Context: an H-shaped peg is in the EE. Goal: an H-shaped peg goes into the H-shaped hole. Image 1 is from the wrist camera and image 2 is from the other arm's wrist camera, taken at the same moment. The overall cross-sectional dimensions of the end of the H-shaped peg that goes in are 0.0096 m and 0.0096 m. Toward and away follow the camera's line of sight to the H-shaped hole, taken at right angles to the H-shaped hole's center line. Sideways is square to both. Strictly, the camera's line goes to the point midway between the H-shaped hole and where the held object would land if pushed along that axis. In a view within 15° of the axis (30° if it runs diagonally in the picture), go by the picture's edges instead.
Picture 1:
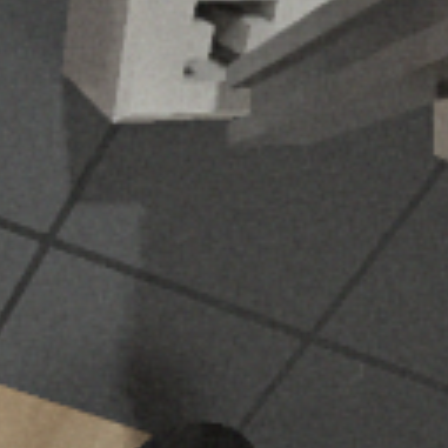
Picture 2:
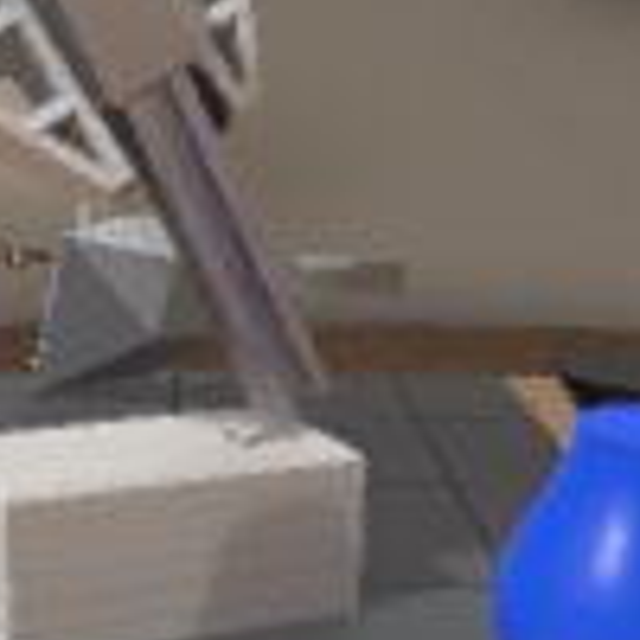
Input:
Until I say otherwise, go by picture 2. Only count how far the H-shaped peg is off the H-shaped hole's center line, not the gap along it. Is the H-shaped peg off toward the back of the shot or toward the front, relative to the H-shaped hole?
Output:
Toward the back

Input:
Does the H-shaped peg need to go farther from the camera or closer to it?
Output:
Closer to the camera, by 6.7 mm.

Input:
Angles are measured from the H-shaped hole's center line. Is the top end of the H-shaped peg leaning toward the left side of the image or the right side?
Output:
Left side

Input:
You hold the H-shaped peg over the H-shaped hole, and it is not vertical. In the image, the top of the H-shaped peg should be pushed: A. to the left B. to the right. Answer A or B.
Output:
B

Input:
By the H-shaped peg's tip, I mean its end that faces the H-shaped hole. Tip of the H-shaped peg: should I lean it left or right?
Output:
Left.

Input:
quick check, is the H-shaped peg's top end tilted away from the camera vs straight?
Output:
no

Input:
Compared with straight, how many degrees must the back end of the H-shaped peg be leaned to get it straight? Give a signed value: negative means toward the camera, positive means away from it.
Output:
+20°

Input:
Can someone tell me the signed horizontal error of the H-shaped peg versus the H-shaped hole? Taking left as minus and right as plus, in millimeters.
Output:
+4.3 mm

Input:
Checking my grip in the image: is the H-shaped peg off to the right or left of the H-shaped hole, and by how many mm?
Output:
Right, 4.3 mm

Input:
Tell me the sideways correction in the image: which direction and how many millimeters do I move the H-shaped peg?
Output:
Left, 4.3 mm
